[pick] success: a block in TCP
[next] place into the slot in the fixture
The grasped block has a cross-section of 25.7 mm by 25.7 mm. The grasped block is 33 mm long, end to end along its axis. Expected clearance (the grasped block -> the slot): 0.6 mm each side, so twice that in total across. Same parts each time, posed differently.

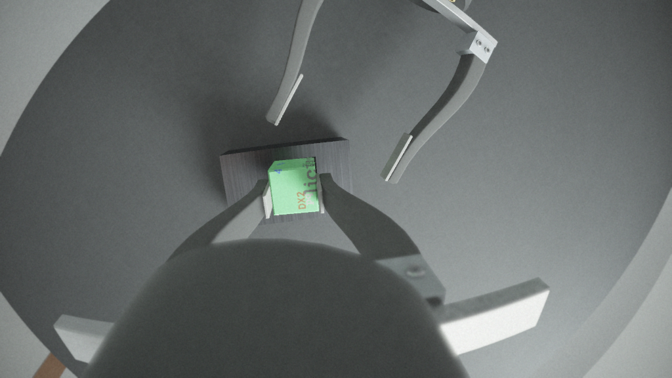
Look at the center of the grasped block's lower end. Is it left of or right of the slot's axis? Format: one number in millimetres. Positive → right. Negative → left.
-1.6

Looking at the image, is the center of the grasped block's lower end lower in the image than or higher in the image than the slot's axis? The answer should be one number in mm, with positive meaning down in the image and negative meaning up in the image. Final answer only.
-2.1

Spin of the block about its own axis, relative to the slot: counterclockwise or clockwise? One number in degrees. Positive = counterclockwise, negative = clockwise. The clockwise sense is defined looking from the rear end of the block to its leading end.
-1

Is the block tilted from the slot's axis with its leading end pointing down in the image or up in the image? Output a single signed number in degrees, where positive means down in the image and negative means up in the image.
0

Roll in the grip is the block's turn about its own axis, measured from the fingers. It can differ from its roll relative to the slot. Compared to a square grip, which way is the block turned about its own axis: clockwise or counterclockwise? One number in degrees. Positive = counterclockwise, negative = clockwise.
0
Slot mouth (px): [298, 178]
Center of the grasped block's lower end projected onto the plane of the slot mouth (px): [295, 175]

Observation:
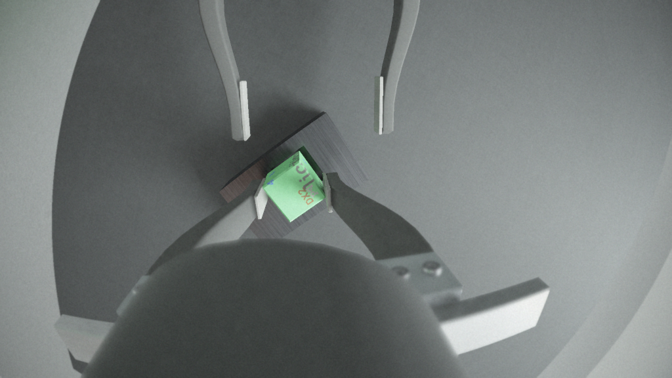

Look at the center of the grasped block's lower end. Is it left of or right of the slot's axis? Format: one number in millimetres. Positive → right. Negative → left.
-2.7

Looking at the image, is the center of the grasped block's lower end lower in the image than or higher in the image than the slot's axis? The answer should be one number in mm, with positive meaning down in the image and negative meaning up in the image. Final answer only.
+2.0

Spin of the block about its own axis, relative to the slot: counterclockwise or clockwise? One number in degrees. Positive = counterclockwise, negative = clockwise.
0

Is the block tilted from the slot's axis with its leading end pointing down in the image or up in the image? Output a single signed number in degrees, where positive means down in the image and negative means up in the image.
+1

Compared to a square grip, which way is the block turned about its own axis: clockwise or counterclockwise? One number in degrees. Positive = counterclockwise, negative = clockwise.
+30
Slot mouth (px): [298, 173]
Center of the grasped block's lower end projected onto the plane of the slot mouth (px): [294, 176]

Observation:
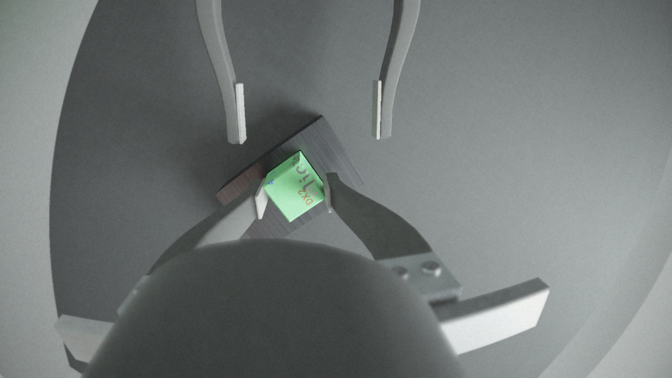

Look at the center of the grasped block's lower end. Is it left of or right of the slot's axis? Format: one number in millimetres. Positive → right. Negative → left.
0.0

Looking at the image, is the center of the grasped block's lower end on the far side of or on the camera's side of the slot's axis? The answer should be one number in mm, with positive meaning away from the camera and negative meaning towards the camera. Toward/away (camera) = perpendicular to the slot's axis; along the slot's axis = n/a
0.0

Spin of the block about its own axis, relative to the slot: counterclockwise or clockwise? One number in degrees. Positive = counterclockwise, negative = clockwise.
0

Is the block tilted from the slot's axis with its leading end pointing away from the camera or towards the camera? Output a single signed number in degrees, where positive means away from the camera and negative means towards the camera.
0

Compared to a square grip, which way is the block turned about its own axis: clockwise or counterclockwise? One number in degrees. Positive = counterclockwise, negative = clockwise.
+30
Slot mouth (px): [295, 177]
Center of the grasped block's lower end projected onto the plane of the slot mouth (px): [295, 177]

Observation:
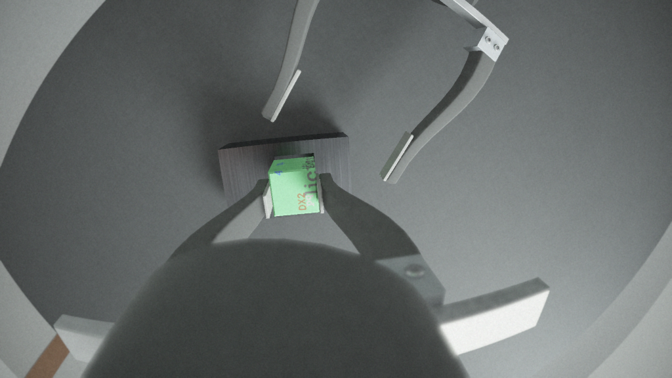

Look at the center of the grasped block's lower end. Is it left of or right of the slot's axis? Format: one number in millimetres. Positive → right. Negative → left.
0.0

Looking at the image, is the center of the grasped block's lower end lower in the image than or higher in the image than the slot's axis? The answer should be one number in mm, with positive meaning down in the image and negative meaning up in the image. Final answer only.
0.0

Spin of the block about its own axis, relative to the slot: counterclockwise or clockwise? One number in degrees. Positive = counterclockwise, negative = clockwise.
0

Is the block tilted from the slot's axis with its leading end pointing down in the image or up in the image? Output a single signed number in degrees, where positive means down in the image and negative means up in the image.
0

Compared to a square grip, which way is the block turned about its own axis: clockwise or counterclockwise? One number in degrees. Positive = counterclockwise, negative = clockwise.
0
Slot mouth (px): [295, 173]
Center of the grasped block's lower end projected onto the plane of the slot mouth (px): [295, 173]

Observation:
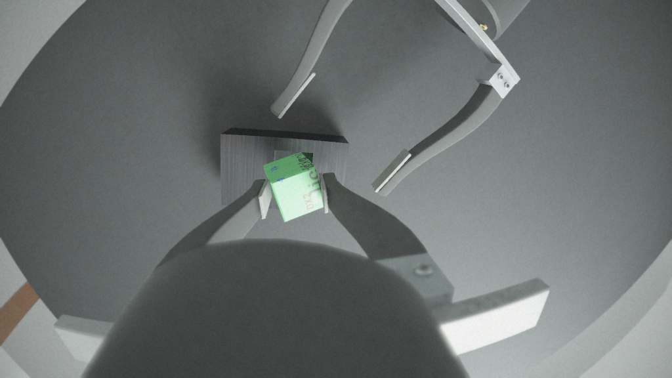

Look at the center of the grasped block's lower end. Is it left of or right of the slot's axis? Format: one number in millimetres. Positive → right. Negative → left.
-2.8

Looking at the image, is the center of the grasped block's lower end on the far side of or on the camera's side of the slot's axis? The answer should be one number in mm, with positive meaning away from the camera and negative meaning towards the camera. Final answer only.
-0.1

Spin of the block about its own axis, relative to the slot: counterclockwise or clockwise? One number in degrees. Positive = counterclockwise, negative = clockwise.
+20

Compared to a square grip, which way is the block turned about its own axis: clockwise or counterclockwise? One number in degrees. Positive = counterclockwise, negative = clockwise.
+10
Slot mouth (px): [292, 170]
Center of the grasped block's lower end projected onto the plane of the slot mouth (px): [288, 169]
